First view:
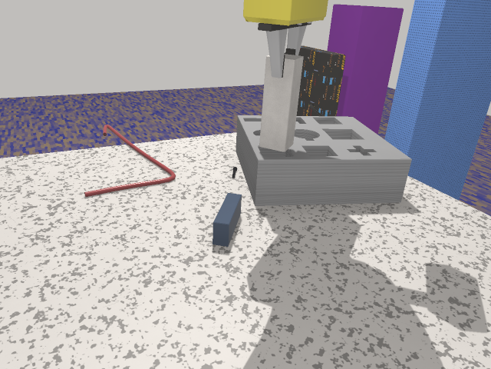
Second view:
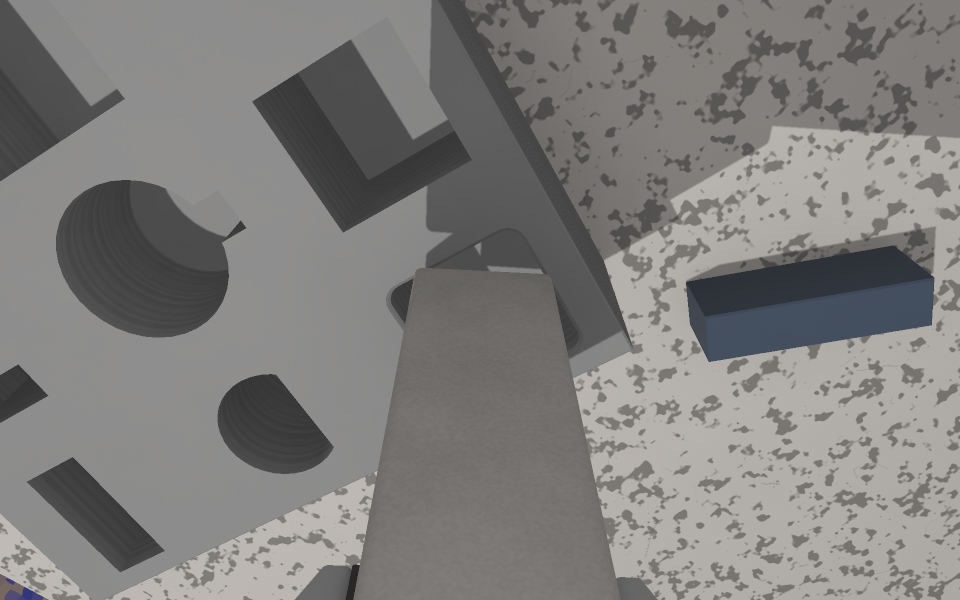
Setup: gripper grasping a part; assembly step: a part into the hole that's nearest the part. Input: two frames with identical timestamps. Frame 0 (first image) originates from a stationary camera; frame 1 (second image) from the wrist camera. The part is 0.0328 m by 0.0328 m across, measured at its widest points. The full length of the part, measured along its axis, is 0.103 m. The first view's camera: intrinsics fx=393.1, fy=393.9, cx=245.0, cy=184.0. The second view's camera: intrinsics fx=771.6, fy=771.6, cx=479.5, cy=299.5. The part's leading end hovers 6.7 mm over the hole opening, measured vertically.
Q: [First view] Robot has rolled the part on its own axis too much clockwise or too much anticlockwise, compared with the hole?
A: clockwise
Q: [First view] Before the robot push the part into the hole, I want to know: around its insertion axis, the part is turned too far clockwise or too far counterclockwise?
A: Too far clockwise
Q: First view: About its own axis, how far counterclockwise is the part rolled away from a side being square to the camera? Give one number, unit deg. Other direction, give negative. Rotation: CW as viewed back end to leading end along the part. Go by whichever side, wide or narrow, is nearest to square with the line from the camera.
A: -19
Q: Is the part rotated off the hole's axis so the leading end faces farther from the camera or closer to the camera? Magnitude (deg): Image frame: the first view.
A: farther, 1 degree
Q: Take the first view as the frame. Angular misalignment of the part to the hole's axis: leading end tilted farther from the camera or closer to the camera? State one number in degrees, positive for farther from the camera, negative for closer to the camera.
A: 1
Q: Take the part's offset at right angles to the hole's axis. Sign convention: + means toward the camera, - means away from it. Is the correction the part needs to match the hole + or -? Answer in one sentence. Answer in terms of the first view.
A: The correction is +.
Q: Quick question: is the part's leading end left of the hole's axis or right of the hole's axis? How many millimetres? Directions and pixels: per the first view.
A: right, 0.6 mm
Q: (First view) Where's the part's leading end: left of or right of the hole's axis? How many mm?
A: right, 0.6 mm
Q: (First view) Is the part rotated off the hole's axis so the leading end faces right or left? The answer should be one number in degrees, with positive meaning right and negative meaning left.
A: 0
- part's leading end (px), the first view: [276, 145]
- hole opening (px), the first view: [275, 150]
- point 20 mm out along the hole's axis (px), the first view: [276, 134]
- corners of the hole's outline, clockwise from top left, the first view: [257, 145], [286, 145], [294, 156], [263, 156]
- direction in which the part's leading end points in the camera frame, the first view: [-0.06, 0.89, 0.44]
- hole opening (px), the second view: [485, 320]
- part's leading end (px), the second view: [479, 332]
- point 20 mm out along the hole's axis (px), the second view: [484, 360]
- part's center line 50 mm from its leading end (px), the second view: [480, 456]
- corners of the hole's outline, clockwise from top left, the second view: [383, 295], [514, 225], [584, 344], [459, 405]
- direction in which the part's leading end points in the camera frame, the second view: [0.00, -0.43, 0.90]
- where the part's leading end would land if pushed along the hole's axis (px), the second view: [480, 319]
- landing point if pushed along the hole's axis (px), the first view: [275, 150]
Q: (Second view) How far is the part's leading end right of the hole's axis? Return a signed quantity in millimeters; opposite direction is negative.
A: -1.3
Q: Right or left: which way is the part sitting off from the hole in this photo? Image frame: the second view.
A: left
